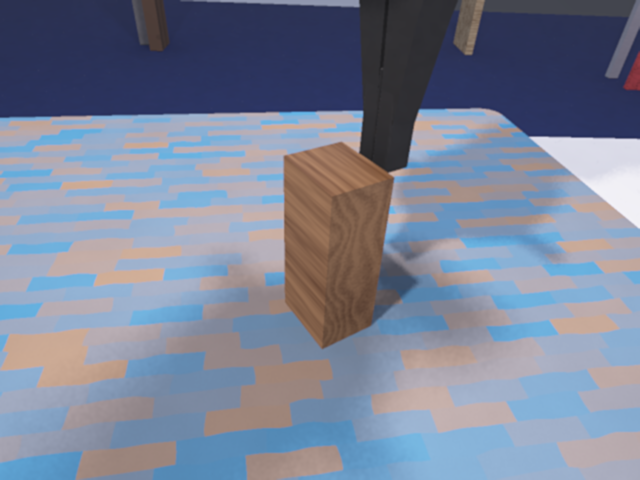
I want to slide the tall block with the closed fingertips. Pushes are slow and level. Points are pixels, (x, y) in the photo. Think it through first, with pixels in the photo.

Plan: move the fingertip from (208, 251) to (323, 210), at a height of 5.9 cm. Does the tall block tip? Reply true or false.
Center of mass: (331, 249)
The push is 5.9 cm up, and the edge of the base is 1.3 cm past the center of mass.
Tipping takes table friction over about 0.2, and most tables have more.
Answer: true
